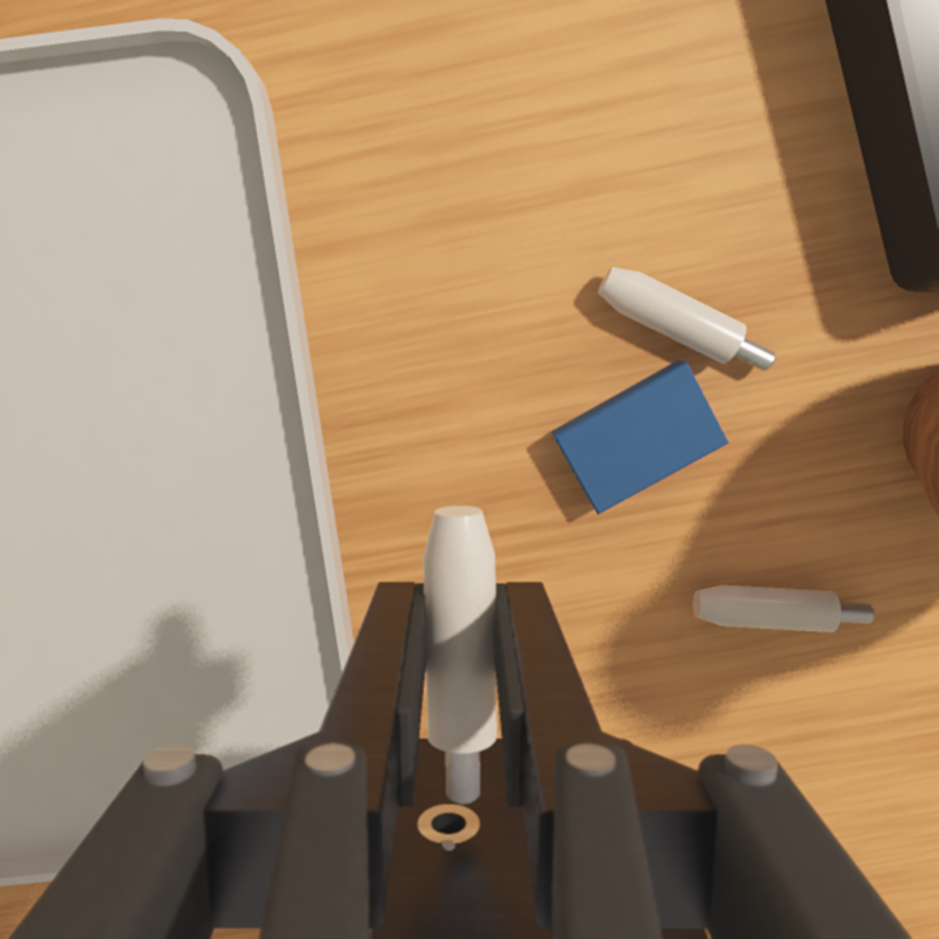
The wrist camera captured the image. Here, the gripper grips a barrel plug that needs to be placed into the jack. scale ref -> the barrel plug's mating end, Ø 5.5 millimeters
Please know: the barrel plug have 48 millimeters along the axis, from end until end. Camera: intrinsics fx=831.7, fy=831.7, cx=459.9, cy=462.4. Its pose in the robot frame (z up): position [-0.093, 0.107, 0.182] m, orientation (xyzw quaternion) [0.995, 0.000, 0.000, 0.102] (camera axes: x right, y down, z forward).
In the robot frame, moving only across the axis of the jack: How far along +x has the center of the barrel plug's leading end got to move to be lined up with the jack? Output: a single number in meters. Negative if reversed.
-0.0024
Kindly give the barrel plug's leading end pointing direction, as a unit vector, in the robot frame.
[0.02, -1.00, 0.02]
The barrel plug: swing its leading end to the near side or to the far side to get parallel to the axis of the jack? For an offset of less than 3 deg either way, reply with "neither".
neither
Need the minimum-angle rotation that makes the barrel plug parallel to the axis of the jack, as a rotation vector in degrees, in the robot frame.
[1, 0, -1]
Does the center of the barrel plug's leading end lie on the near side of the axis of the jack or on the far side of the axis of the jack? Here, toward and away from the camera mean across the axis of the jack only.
near side
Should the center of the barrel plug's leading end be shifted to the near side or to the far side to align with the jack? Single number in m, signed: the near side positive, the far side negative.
-0.0010
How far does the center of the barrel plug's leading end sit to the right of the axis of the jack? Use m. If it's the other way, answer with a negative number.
0.0024
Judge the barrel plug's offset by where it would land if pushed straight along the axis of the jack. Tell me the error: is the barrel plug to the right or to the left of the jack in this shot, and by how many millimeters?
To the right, 2.4 millimeters
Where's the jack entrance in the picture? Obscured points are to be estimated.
(448,823)
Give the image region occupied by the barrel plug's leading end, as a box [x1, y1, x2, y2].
[451, 790, 474, 804]
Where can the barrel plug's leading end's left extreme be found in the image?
(451,797)
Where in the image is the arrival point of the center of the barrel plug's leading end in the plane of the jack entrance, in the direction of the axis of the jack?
(463,826)
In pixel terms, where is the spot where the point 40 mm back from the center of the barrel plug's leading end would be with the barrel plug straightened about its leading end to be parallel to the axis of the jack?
(463,563)
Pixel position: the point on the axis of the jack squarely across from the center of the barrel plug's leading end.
(448,794)
